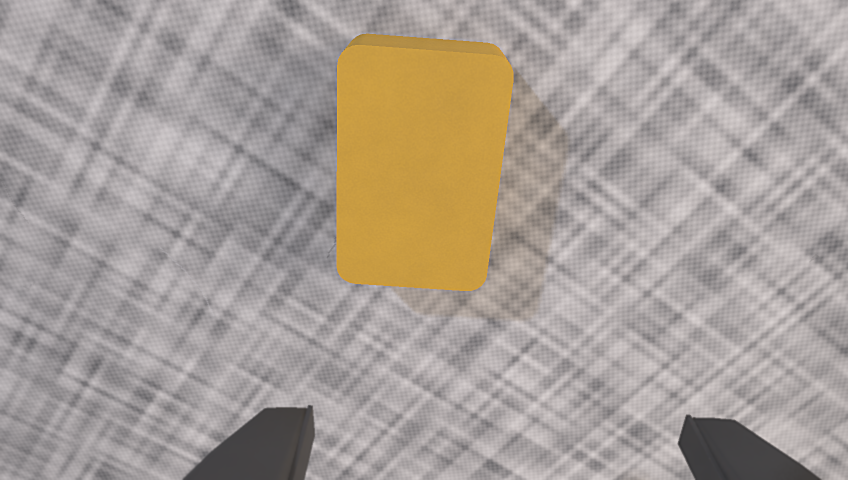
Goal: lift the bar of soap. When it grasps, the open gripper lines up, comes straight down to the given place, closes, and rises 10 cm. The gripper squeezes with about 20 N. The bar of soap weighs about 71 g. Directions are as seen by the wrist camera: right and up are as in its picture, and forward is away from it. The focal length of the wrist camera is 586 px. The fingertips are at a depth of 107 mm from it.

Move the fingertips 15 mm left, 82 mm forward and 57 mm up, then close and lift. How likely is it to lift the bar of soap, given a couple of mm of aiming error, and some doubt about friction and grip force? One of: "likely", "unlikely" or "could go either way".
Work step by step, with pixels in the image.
Open fingertips: (315, 164) and (523, 170)
Their height above the table: 14 mm
Way in: clear.
The fingers overlap it by 9 mm from their tips.
Width at the pads: 50 mm
Once gripped, the pads press on it head-on.
Weight: about 71 g
Center of mass: (418, 167), 1 mm horizontally from the middle of where it's gripped
The pads can hold that.
Answer: likely
